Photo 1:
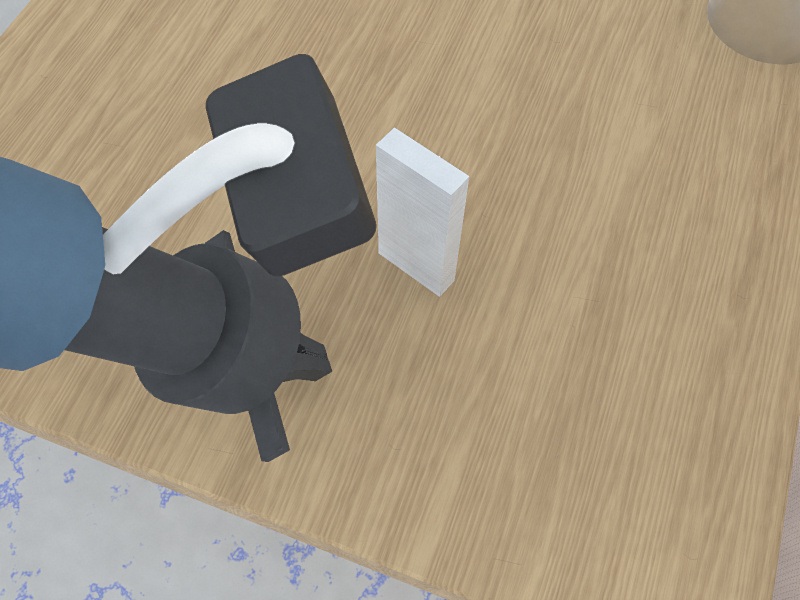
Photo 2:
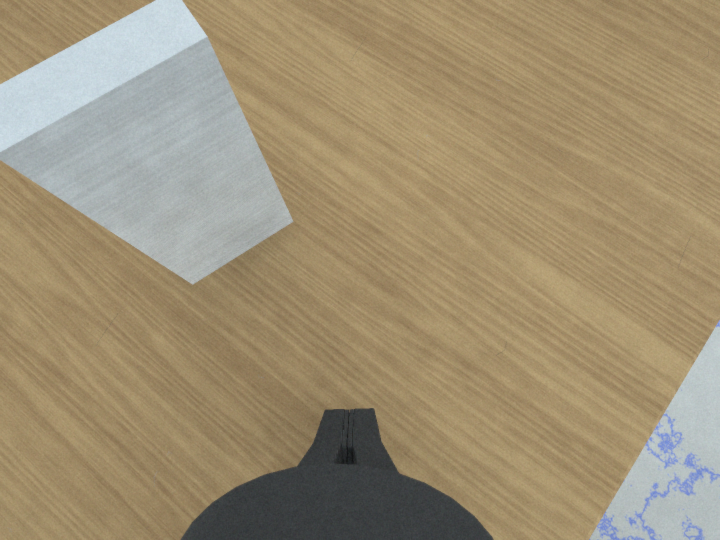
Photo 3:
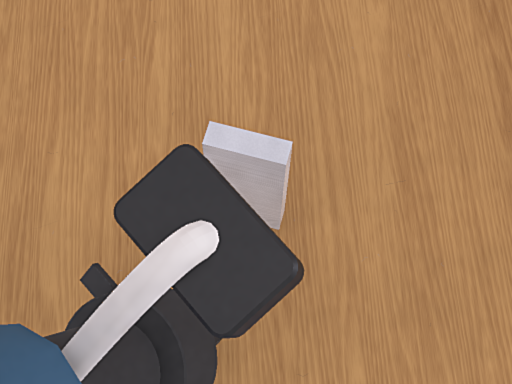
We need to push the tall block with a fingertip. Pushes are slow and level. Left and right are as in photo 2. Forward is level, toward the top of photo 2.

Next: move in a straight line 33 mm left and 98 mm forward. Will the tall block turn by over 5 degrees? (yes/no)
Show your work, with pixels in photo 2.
The push goes from (350, 424) to (269, 164).
In photo 2, it goes mostly up.
The center of mass is at (186, 182). Projected to the push's height, it's at (229, 232).
The push's line passes right of the center of mass.
Pushing up, right of the center of mass, turns it counterclockwise.
Answer: yes
